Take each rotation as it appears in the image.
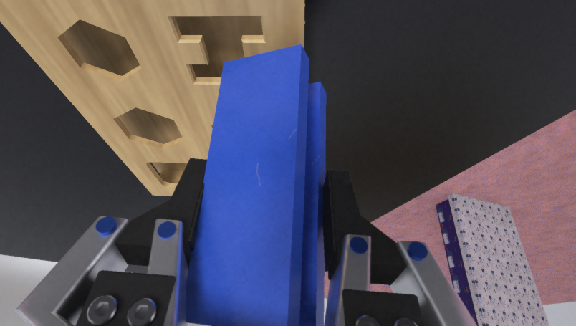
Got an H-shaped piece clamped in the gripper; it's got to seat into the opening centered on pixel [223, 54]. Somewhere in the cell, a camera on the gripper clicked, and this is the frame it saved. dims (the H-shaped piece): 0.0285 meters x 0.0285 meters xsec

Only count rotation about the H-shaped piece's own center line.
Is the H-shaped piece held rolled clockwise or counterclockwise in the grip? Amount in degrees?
Counterclockwise, 26 deg
